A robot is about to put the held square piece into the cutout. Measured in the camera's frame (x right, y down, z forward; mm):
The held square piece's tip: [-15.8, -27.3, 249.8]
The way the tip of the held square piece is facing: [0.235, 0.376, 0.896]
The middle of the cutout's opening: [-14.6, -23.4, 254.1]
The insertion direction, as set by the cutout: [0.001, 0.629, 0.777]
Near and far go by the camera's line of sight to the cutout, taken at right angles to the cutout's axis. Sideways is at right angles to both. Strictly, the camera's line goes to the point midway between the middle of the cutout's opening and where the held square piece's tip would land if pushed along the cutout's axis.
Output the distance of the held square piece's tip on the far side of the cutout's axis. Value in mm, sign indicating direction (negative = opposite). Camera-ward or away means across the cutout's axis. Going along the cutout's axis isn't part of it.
0.5
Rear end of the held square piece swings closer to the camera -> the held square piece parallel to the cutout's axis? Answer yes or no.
no
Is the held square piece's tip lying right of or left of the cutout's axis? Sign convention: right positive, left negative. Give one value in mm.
-1.1
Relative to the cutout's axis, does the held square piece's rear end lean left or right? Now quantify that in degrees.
left, 14.9 degrees
